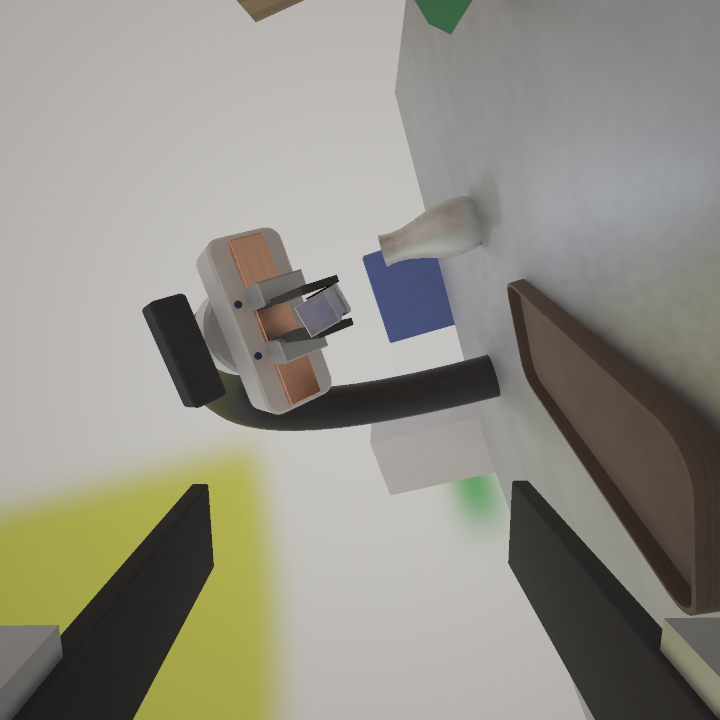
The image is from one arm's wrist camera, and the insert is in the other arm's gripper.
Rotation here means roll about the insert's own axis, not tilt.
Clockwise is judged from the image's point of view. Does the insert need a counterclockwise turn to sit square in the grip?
no
